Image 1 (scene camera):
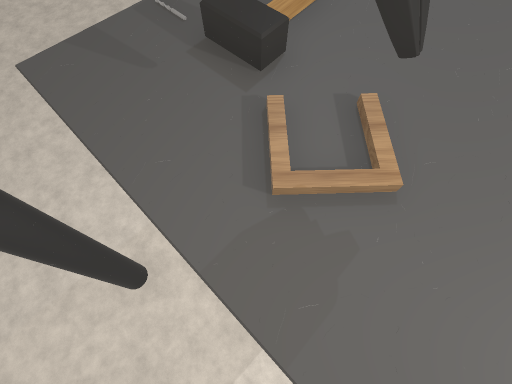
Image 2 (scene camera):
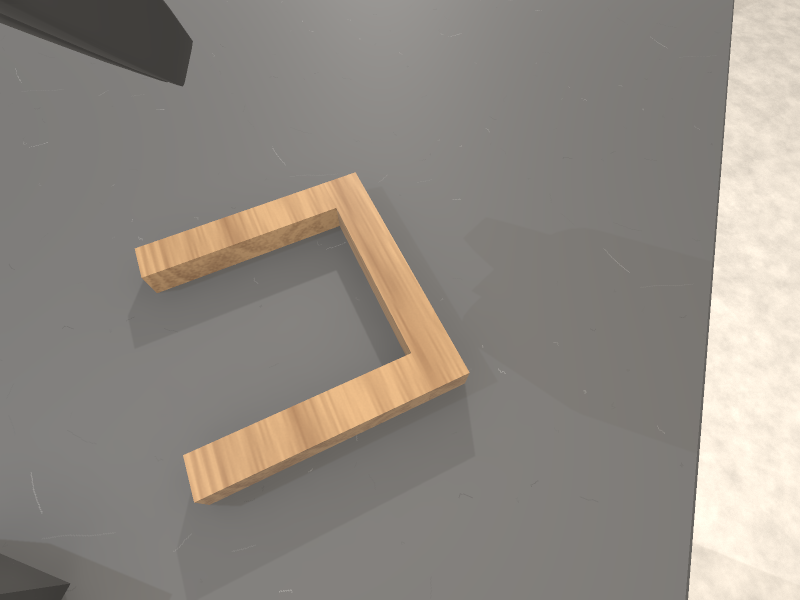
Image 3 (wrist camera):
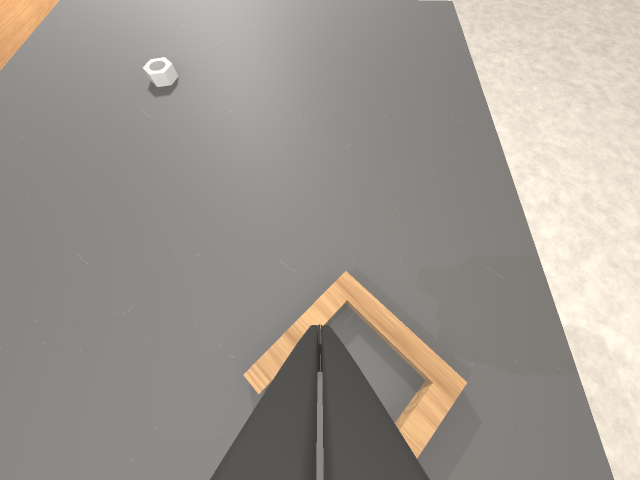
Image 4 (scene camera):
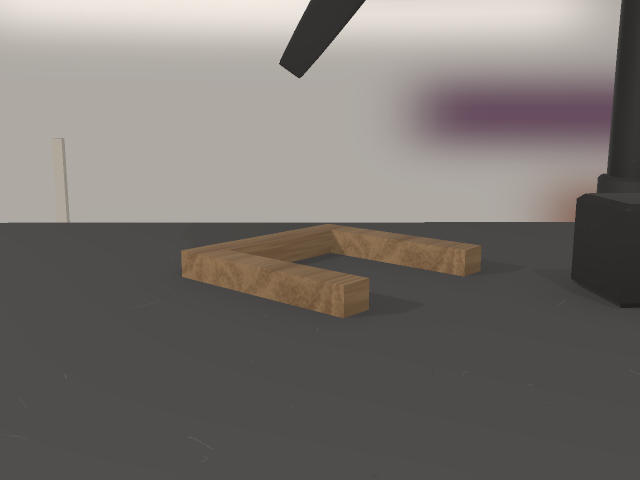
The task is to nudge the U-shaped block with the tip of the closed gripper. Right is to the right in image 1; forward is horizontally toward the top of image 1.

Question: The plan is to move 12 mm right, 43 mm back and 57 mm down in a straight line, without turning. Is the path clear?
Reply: Yes.
